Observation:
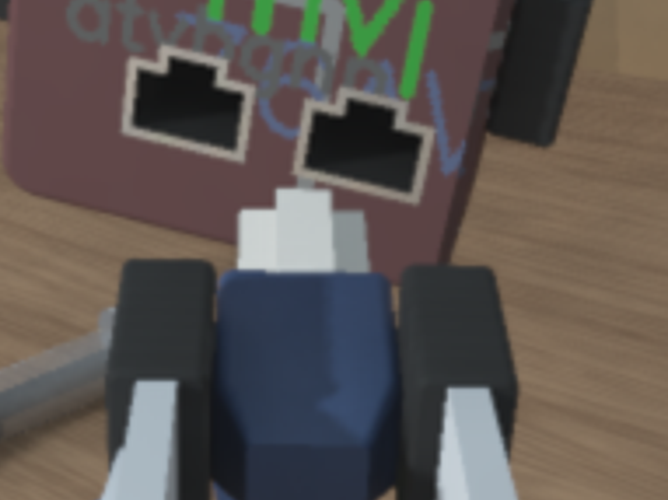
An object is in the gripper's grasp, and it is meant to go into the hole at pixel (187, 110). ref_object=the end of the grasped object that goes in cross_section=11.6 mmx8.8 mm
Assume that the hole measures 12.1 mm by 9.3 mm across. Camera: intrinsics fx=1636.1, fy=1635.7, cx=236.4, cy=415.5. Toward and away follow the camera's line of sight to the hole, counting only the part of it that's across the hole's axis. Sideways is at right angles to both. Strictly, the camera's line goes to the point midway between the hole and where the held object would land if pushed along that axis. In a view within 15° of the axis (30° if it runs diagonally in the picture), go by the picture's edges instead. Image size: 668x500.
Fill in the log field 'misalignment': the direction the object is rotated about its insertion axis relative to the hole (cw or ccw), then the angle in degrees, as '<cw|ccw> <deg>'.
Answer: ccw 7

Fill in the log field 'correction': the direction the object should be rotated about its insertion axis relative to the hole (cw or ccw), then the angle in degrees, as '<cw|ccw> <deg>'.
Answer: cw 7

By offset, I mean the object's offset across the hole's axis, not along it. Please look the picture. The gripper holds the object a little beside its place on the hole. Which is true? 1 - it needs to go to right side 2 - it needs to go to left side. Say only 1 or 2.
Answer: 2

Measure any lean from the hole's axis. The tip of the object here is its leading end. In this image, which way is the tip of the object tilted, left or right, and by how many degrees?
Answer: Left, 13 degrees

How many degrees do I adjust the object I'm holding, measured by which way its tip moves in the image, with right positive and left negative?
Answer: 13°
